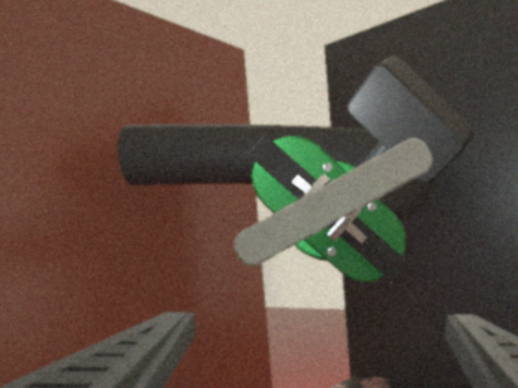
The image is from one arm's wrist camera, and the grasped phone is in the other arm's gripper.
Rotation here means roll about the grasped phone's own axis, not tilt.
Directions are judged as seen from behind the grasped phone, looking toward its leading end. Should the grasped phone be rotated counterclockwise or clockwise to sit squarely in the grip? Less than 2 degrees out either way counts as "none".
clockwise

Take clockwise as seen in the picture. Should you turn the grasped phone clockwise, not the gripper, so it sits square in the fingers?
no

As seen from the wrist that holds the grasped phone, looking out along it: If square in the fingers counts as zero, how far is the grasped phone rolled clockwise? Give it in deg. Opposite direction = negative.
-19

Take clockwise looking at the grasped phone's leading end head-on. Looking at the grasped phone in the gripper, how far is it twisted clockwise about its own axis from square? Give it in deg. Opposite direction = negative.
19
